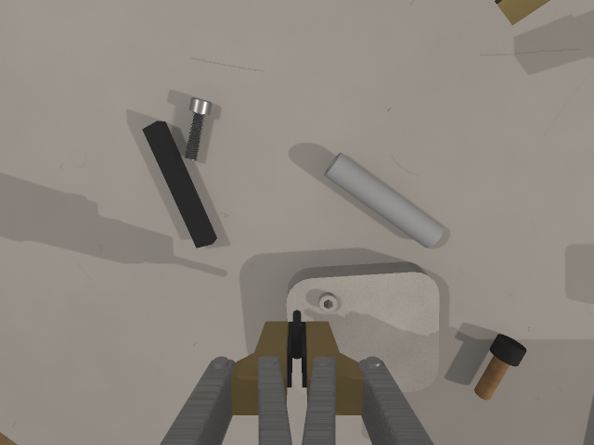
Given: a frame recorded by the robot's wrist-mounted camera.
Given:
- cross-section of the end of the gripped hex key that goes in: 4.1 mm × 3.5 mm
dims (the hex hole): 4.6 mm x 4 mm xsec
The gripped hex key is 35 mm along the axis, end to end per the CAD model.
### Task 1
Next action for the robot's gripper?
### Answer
Turn the gripped hex key 3.8° counterclockwise, as seen from its rear end. Shift the gripped hex key 14.5 mm right and 1.4 mm toward the camera. Then guide it straight in.
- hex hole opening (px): (328, 304)
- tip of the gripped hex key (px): (297, 313)
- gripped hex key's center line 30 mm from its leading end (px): (297, 347)
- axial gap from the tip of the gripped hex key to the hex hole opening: 3.8 mm
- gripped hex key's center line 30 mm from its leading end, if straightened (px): (297, 347)
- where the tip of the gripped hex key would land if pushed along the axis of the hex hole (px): (297, 309)
